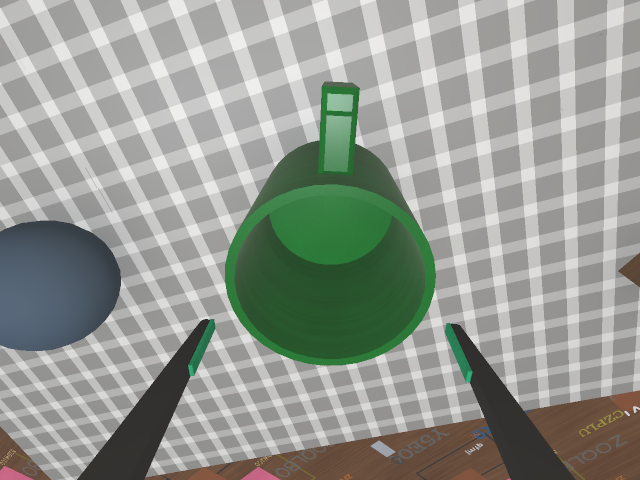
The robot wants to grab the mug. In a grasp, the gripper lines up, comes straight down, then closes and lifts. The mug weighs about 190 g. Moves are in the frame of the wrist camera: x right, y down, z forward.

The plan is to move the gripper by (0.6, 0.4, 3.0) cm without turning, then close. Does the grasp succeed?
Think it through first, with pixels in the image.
Open fingertips: (247, 317) and (436, 321)
Their height above the table: 5.7 cm
Way in: clear.
The fingers overlap it by 2.4 cm from their tips.
They meet a corner or a slope.
That's too steep for friction to hold.
Answer: No.

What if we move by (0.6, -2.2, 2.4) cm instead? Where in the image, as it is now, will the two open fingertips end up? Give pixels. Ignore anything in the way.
(243, 260) and (439, 262)

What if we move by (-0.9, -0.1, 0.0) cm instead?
(190, 320) and (420, 324)

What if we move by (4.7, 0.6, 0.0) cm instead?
(340, 338) and (572, 343)

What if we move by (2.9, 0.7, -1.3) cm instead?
(288, 351) and (544, 356)

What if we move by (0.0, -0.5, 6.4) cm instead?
(248, 288) and (404, 290)

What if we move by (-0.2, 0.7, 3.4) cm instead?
(232, 321) and (415, 324)

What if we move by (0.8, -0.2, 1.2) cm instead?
(244, 312) and (456, 315)

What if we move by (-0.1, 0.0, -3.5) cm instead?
(176, 351) and (486, 358)
